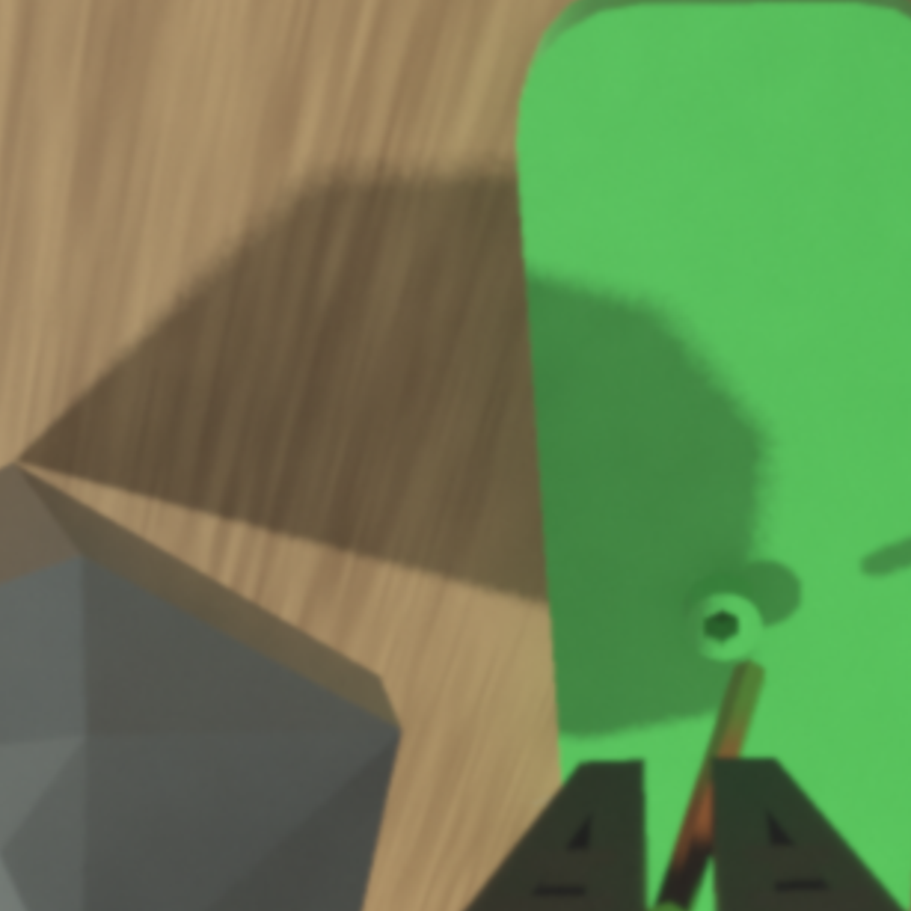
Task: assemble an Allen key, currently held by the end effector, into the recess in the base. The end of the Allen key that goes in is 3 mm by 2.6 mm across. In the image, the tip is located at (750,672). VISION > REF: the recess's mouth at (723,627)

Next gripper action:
Swing the Allen key's rear end 13 degrees to the right, pivoting on its tip. Move the Allen key 2.0 mm to the left. Then push it straight in.
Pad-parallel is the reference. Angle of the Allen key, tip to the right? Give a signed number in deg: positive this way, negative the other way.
+13
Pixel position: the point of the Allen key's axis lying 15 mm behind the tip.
(715,779)
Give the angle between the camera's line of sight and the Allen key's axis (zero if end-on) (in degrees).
35
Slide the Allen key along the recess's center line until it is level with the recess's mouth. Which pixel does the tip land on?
(746,626)
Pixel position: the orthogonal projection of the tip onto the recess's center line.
(726,673)
